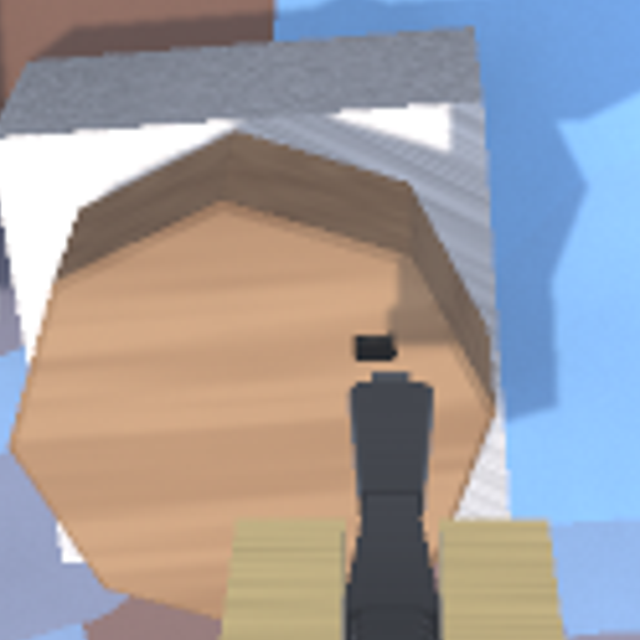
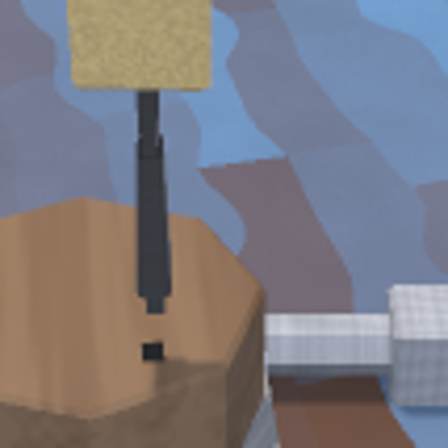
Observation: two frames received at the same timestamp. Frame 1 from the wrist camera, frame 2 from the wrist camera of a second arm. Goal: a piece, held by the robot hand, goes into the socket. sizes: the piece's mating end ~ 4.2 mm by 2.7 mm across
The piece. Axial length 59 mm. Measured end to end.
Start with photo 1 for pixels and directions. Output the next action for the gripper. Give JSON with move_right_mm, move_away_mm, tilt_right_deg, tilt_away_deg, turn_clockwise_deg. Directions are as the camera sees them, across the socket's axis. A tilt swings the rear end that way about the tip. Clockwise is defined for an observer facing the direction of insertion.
{"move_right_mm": -1.9, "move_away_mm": 0.8, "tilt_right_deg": 0, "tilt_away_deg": 0, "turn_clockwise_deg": -5}
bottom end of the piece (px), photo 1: (391, 383)
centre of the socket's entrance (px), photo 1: (374, 348)
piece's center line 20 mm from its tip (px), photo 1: (391, 471)
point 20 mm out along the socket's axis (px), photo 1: (373, 429)
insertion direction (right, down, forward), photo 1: [0.00, -0.45, 0.89]
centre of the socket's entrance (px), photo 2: (152, 352)
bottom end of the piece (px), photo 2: (155, 304)
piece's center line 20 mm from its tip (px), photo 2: (151, 189)
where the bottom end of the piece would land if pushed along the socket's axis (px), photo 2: (157, 360)
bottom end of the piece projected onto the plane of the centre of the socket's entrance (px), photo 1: (391, 342)
